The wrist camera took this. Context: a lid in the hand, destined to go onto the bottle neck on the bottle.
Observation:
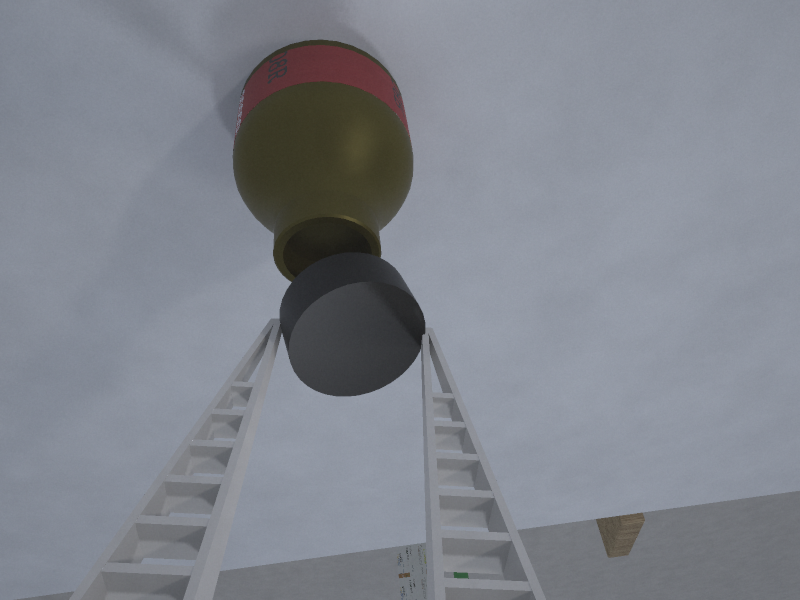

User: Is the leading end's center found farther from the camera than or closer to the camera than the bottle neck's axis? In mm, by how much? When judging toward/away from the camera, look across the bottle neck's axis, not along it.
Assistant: farther, 5.4 mm
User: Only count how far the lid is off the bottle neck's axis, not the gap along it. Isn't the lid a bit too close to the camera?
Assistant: No
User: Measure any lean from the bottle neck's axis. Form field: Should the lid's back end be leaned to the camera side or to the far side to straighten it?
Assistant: The back end should be leaned 14° to the far side.
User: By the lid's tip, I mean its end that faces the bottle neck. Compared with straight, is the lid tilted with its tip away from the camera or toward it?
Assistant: It's tilted with its tip away from the camera.
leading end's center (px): (345, 309)
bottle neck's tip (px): (327, 256)
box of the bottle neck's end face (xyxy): [275, 217, 379, 291]
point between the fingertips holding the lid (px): (351, 329)
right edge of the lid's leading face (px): (407, 299)
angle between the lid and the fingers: 18 deg
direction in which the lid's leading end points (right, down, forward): [-0.31, -0.53, 0.79]
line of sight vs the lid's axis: 36 deg
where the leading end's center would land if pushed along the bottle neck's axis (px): (342, 269)
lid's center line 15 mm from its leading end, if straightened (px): (347, 352)
